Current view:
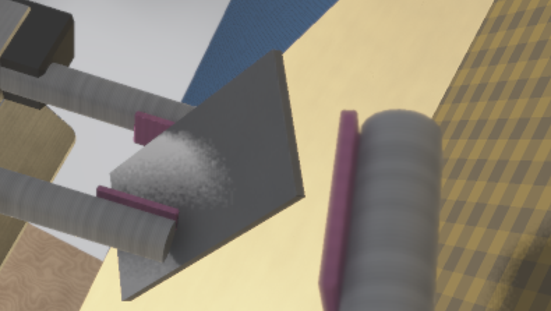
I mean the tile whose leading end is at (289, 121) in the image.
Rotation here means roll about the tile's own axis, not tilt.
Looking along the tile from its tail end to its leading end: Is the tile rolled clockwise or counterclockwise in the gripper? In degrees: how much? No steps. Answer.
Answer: 31 degrees clockwise

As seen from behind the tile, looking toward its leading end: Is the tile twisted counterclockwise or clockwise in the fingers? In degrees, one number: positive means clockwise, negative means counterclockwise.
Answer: 31

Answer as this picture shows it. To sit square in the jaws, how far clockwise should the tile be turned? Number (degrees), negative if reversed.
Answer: 31
